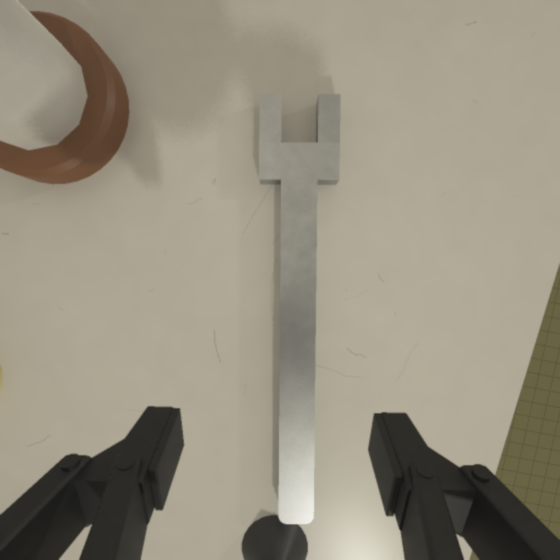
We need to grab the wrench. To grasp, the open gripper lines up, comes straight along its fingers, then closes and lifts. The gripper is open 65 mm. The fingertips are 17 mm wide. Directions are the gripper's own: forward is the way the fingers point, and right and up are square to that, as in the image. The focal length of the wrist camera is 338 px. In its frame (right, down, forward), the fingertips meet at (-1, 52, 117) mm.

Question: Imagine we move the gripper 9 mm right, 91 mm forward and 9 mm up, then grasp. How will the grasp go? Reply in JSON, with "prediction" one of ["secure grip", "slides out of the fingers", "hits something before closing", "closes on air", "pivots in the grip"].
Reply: {"prediction": "secure grip"}
